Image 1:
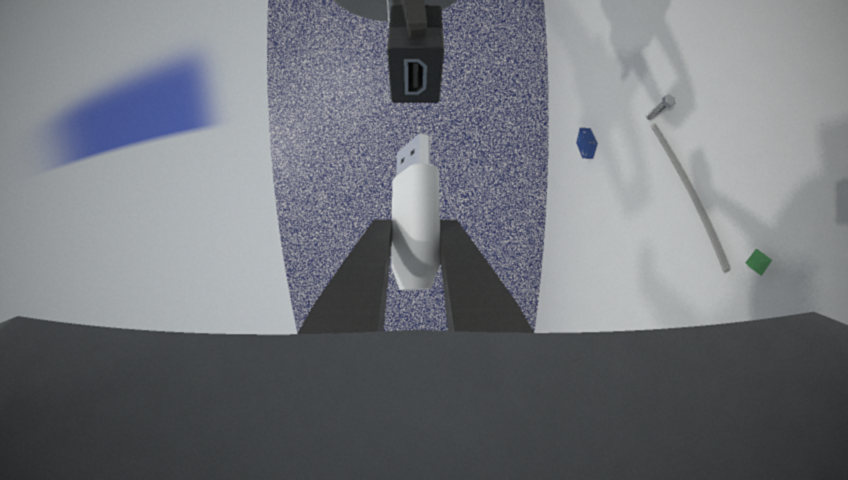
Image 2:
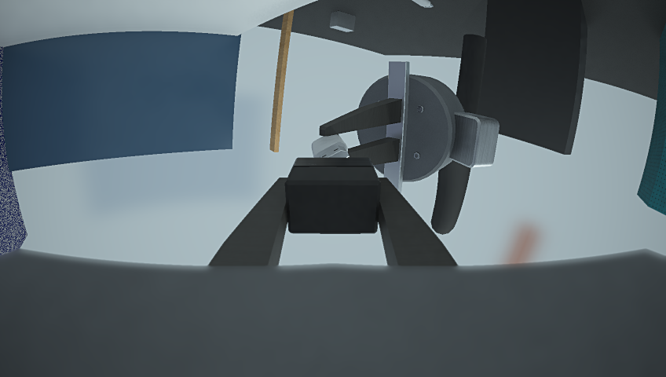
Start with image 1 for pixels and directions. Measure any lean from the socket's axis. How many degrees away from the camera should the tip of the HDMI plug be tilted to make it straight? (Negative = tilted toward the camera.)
8°
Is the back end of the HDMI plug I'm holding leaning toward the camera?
No.
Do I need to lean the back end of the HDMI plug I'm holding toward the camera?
Yes.
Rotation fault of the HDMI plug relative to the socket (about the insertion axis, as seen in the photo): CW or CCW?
CW
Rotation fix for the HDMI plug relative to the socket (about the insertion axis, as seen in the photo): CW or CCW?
CCW
